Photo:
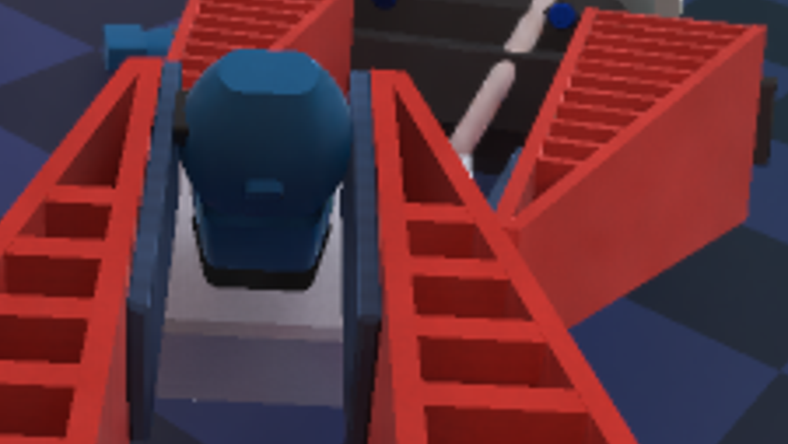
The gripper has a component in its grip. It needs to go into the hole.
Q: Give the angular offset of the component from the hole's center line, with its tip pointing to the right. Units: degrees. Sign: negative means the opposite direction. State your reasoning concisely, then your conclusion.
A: Tip at x=261, y=233
30 mm back along its center line: x=267, y=95
If it were straight, that would be at x=268, y=95
The difference has a component of 1.3 px to the left
At about 10.44 px/mm, that's 1.3 / 10.44 = 0.1 mm
Its rear end leans asin(0.1 / 30) = 0° that way
Final answer: 0
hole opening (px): x=260, y=251
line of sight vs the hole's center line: 25°
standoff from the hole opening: 4.6 mm
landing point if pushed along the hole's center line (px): x=260, y=251
